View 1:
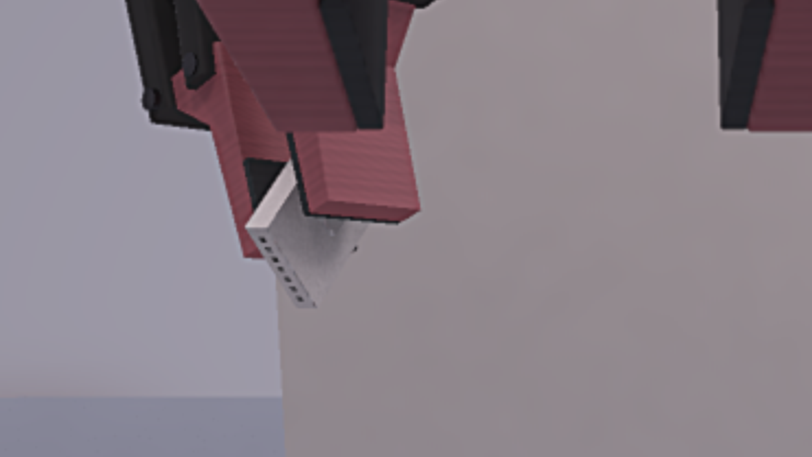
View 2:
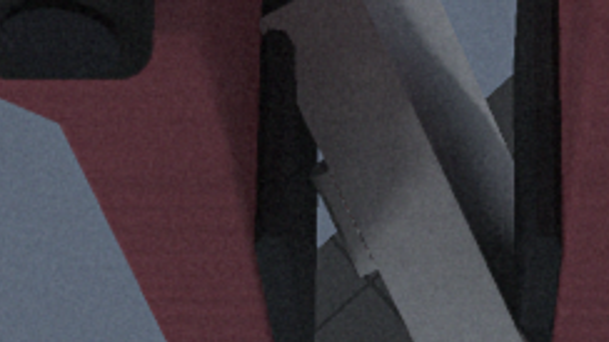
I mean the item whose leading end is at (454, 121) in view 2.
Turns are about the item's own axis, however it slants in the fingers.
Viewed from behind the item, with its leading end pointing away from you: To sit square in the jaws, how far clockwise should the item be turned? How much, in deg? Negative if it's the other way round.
26
